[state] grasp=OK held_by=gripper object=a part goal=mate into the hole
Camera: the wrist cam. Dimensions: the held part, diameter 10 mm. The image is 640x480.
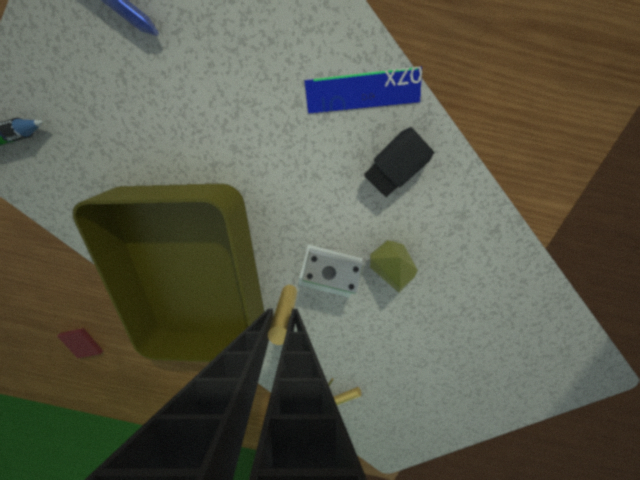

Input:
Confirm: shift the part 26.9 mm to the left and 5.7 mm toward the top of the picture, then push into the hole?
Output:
No. That move goes the wrong way. Tilt the part's tail end 12° toward the top of the picture, pivoting on its tip. Move the part 26.9 mm to the right and 5.7 mm toward the top of the picture. Then push it straight in.
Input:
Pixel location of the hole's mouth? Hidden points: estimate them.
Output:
(329, 273)
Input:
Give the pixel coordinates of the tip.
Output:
(289, 291)
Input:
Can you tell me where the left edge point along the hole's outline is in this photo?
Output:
(321, 273)
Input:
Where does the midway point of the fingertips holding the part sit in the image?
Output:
(282, 315)
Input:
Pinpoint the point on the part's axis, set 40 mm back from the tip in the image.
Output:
(281, 325)
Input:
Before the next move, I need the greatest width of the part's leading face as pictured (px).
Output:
16 px
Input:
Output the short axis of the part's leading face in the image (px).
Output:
14 px
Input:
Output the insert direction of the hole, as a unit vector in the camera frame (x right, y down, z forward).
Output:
[-0.02, -0.03, 1.00]
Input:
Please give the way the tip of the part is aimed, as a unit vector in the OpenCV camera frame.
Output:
[0.00, -0.24, 0.97]
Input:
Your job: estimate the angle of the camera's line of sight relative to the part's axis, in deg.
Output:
25°
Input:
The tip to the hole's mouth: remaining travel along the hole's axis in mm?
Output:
Hard to tell when looking along the axis: probably 32 to 56 mm. A side view would help.
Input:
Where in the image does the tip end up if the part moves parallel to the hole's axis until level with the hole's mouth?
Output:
(294, 280)
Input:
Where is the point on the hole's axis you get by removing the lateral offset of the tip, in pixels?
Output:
(331, 282)
